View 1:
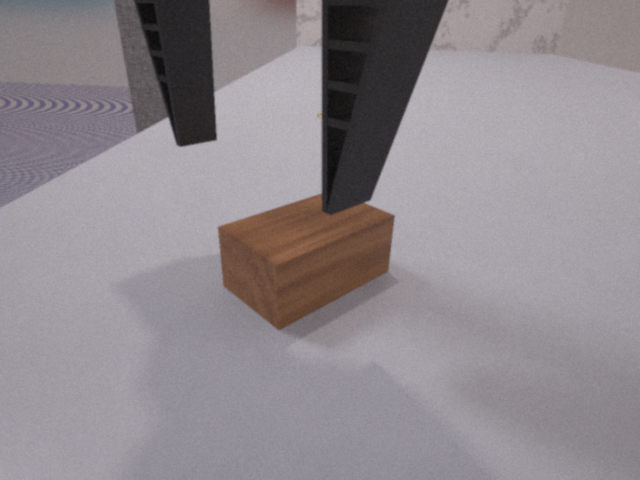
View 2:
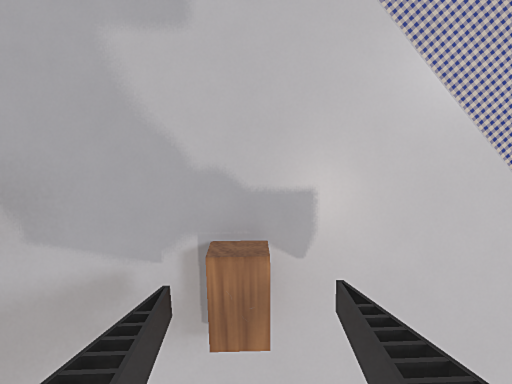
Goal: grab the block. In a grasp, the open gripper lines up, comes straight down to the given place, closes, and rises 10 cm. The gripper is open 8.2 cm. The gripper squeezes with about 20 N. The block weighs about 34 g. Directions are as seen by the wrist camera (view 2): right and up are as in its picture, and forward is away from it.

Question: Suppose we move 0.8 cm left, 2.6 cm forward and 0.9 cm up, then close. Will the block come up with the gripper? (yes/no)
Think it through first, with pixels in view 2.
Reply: Open fingertips: [169, 269] and [311, 265]
Their height above the table: 2.1 cm
Way in: clear.
The fingers overlap it by 0.5 cm from their tips.
Width at the pads: 3.5 cm
Once gripped, the pads press on it head-on.
Weight: about 34 g
Center of mass: [239, 294], 2.1 cm horizontally from the middle of where it's gripped
The pads can hold that.
Answer: yes

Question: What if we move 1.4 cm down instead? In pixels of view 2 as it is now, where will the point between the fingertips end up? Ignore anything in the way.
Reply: [253, 327]

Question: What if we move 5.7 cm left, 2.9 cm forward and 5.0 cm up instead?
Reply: [156, 196]

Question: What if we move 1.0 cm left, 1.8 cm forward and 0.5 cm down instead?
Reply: [235, 296]

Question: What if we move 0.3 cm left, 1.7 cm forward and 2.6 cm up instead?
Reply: [249, 241]
